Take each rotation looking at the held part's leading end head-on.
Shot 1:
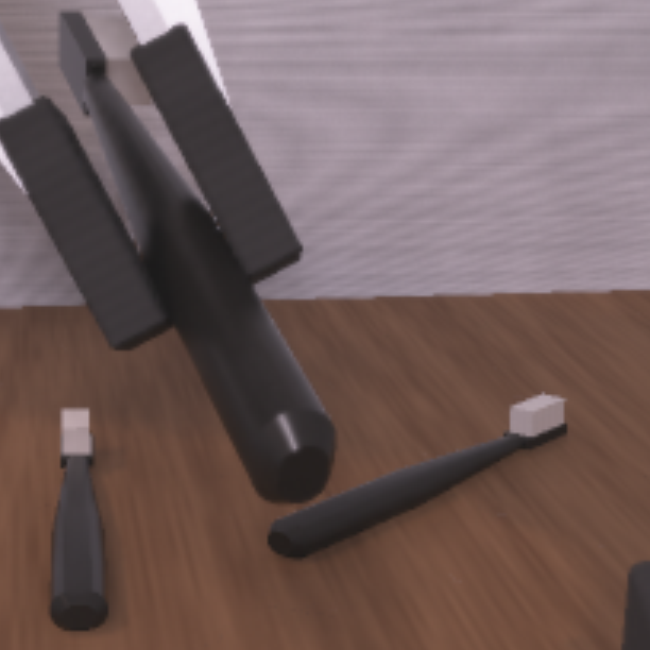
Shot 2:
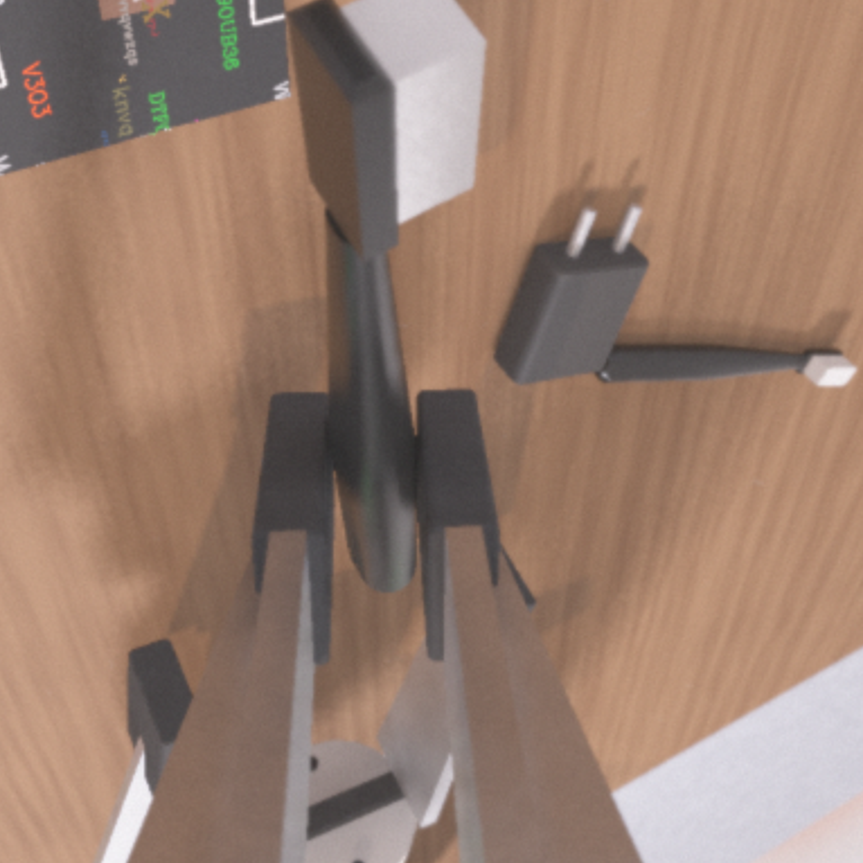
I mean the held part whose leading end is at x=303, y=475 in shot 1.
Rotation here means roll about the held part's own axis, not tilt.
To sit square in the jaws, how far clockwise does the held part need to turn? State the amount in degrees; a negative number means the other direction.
-29
